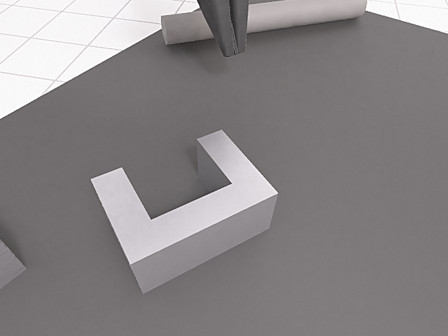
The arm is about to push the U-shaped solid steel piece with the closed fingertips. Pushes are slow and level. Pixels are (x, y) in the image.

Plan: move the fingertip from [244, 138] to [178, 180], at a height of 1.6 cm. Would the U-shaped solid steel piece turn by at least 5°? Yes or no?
Yes
